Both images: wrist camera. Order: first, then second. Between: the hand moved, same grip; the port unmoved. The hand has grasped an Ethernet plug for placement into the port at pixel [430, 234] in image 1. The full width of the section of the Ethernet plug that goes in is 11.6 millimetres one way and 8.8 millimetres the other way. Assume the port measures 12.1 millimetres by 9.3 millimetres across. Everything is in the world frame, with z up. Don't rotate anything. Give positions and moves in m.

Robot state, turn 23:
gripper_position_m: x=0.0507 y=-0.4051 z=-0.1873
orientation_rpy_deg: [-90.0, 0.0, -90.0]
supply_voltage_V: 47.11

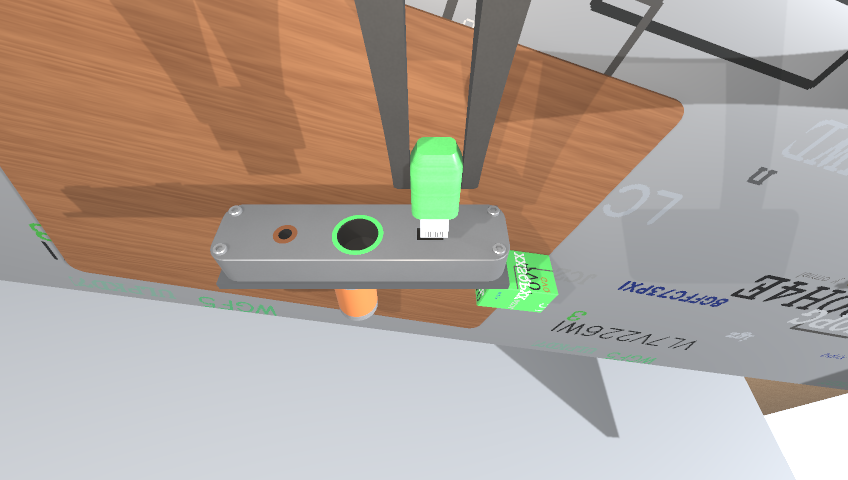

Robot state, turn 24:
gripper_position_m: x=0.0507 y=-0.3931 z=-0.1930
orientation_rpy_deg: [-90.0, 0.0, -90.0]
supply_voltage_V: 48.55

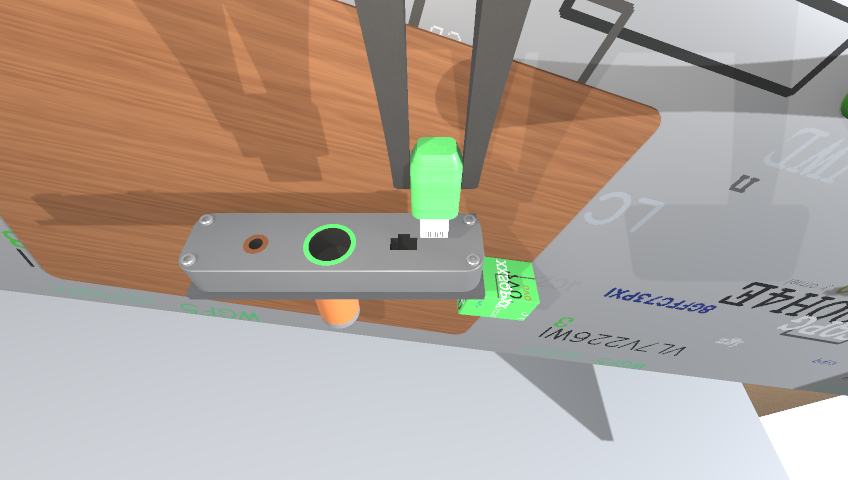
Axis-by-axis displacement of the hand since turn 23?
x=0.0000 y=0.0120 z=-0.0057
